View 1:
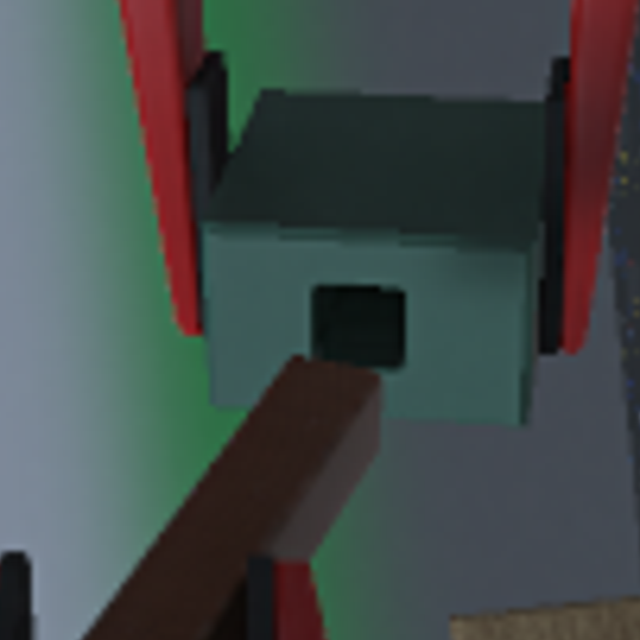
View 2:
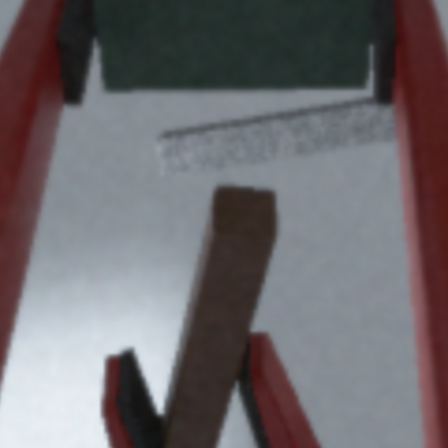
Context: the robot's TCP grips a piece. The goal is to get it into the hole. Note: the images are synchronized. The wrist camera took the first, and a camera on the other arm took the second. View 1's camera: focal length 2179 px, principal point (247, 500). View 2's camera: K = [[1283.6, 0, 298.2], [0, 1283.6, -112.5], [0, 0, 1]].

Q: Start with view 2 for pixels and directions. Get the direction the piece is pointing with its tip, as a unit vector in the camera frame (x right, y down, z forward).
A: [0.20, -0.81, -0.55]
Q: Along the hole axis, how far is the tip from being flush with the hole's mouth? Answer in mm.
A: 26.0 mm
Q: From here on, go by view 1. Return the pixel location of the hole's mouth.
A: (359, 328)
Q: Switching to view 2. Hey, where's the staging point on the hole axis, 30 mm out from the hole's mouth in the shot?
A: (238, 198)
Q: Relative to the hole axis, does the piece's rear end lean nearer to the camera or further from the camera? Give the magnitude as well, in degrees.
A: 1° further
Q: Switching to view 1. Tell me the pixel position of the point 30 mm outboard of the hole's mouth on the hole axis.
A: (314, 485)
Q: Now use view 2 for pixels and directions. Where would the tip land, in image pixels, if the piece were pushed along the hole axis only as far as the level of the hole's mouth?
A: (241, 72)
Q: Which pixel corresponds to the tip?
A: (245, 211)
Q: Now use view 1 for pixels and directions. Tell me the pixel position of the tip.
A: (333, 406)
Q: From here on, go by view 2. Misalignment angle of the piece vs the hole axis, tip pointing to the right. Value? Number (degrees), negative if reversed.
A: +11
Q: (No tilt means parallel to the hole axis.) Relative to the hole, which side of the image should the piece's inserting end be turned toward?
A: Left
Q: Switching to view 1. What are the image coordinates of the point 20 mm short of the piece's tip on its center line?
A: (253, 523)
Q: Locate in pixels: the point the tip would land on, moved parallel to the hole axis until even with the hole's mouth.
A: (371, 276)
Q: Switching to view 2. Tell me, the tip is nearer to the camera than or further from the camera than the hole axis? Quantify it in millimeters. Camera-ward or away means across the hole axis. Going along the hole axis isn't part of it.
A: 6.1 mm nearer
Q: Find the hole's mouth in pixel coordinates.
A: (233, 42)
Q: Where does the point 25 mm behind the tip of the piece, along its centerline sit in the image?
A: (217, 321)
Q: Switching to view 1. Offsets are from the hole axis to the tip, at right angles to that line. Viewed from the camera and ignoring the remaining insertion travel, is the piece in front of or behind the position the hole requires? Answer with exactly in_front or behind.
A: in_front
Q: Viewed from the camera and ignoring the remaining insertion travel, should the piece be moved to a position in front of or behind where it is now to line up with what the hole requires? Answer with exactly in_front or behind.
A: behind
